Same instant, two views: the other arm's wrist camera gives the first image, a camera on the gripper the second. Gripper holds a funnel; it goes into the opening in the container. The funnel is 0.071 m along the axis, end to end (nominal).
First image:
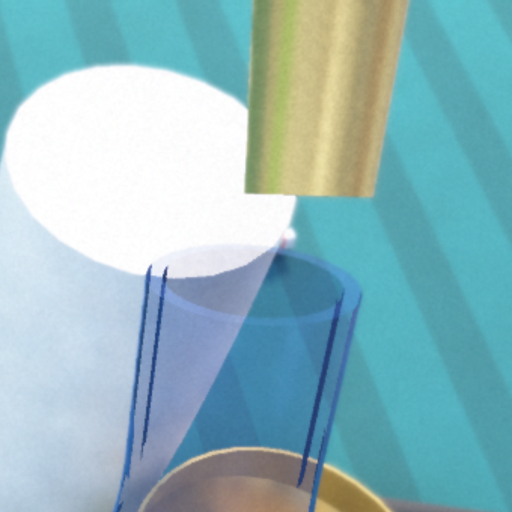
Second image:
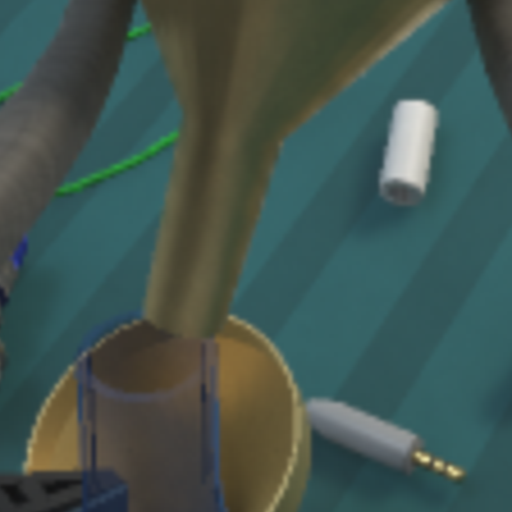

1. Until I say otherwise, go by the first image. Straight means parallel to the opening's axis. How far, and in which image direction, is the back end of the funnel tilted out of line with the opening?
4° to the left

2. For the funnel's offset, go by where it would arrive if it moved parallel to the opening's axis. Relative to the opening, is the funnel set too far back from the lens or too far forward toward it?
Too far back from the lens, 3.8 mm.

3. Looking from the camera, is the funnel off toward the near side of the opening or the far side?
Far side

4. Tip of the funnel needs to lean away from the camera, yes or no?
Yes

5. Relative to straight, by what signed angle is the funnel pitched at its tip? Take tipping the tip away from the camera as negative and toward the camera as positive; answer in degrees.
+18°

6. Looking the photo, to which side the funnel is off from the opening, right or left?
Right
